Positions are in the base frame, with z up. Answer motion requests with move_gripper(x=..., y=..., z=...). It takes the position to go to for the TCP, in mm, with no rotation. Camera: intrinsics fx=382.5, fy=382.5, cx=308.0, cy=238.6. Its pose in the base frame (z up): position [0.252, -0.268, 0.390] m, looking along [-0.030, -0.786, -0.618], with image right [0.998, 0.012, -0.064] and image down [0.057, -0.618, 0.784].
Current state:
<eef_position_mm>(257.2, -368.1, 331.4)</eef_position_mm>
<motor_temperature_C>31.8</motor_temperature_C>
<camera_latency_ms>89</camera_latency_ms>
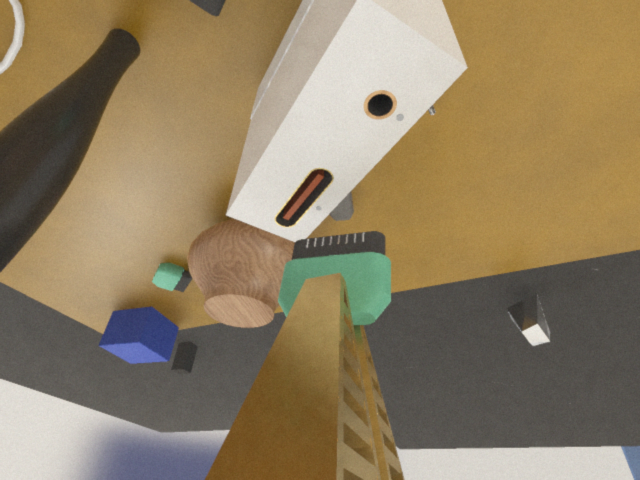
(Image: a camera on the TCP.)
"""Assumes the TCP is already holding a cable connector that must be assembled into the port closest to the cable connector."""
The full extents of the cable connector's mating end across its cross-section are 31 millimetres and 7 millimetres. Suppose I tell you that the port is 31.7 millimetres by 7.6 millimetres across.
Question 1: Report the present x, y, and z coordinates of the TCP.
(257.2, -368.1, 331.4)
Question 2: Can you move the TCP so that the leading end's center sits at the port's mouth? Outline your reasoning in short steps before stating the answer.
Now at (257.2, -368.1, 331.4)
Move by (-12.9, 6.6, -11.4)
x: 257.2 - 12.9 = 244.3
y: -368.1 + 6.6 = -361.5
z: 331.4 - 11.4 = 320.0
Answer: move_gripper(x=244.3, y=-361.5, z=320.0)
